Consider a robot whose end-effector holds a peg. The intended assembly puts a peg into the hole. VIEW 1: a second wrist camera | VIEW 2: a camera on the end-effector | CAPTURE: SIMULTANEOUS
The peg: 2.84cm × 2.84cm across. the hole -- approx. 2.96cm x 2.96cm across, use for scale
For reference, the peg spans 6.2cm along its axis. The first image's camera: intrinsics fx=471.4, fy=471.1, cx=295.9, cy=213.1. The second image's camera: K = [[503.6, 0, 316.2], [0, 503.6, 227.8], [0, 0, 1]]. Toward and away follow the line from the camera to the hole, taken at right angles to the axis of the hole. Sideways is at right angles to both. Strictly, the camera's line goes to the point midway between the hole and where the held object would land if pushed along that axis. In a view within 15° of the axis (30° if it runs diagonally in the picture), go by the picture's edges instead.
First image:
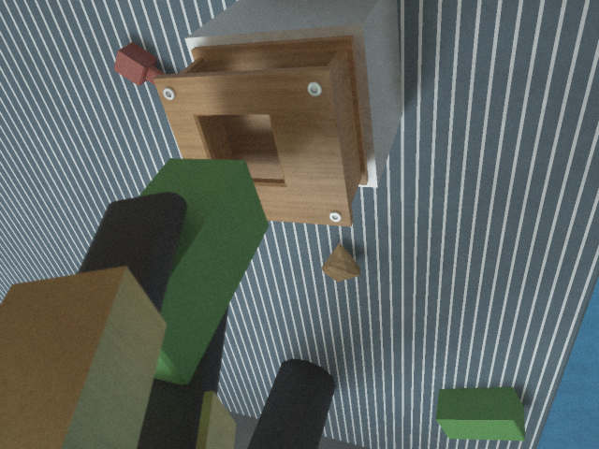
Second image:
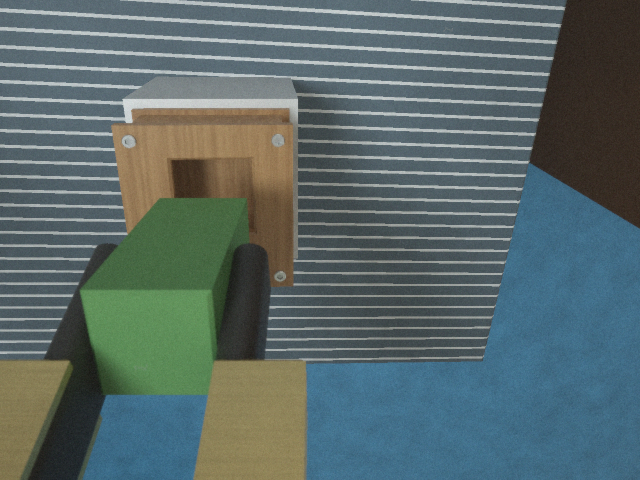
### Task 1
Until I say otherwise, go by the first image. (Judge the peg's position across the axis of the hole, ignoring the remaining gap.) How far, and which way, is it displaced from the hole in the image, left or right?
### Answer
3.1 mm right

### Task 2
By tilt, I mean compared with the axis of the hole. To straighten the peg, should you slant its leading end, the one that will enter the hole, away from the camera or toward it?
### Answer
away

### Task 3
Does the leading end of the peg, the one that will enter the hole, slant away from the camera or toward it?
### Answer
toward

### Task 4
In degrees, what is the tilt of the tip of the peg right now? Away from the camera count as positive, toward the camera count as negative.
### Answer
-5°

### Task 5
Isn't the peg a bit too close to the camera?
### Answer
Yes

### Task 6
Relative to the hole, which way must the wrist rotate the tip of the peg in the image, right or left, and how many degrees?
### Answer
Right, 3 degrees

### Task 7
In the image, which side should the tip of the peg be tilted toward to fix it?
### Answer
Right
